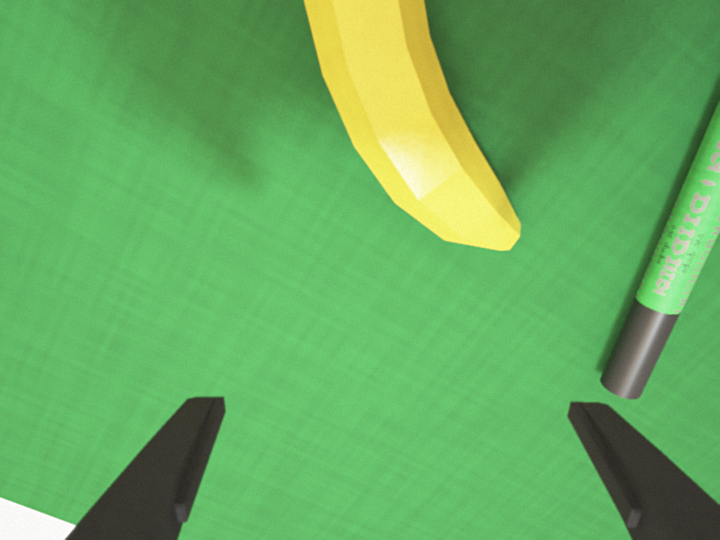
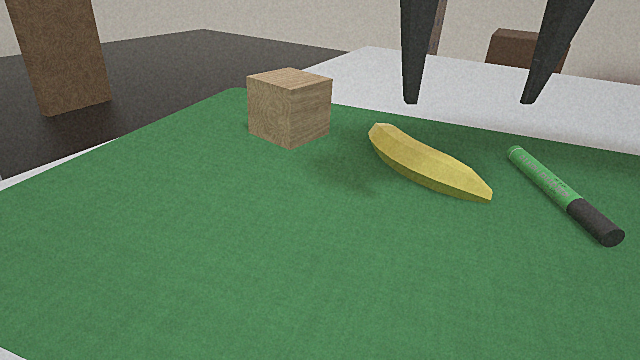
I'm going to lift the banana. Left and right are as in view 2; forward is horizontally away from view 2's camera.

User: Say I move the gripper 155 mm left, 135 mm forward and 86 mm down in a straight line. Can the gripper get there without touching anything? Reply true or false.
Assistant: false
